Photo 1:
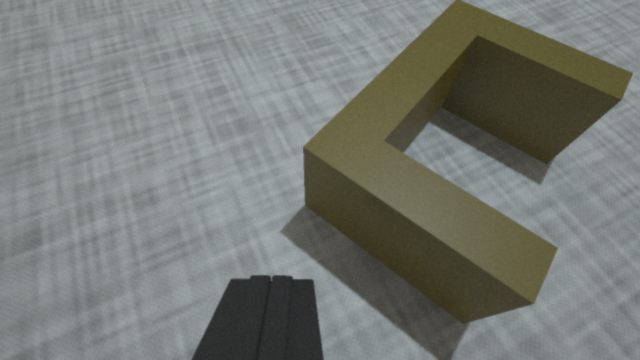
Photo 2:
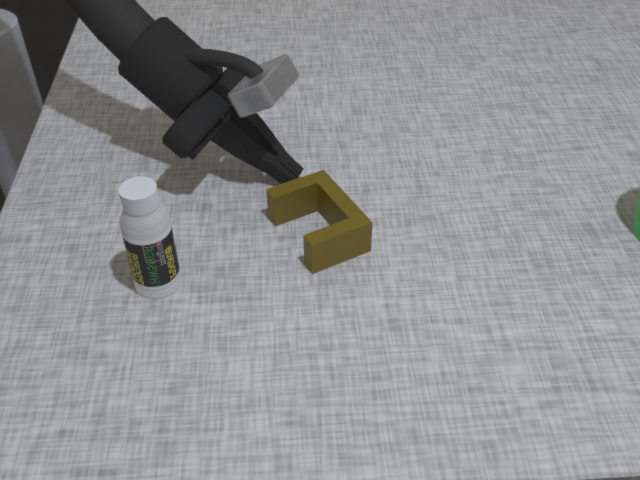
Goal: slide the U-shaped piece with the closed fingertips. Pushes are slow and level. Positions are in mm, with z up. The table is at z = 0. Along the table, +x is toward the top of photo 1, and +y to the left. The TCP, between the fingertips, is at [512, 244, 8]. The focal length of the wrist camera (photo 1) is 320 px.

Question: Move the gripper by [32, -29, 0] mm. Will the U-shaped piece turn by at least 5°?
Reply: No.

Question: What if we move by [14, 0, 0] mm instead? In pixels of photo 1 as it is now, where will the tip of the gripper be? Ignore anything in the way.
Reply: [276, 249]

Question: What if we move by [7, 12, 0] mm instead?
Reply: [229, 273]
